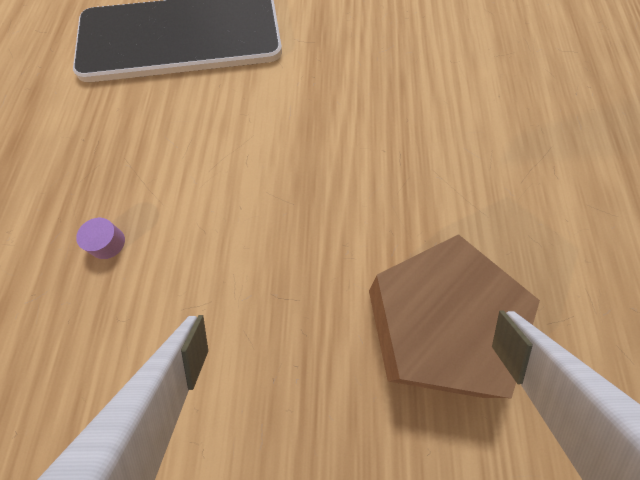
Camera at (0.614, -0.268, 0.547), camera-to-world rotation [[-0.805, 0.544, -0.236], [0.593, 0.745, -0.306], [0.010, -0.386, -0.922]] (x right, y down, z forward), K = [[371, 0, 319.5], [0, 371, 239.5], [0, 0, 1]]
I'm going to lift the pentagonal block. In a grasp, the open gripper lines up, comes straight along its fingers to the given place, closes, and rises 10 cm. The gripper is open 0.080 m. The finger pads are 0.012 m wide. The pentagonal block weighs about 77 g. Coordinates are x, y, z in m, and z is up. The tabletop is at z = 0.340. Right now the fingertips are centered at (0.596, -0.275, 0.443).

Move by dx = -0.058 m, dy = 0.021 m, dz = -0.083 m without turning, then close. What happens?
It's held firmly, and lifts cleanly.

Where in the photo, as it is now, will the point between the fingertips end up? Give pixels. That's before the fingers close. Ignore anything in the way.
(453, 321)

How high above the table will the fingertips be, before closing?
0.020 m

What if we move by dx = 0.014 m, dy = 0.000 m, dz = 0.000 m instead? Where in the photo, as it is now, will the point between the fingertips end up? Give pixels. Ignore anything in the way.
(310, 362)
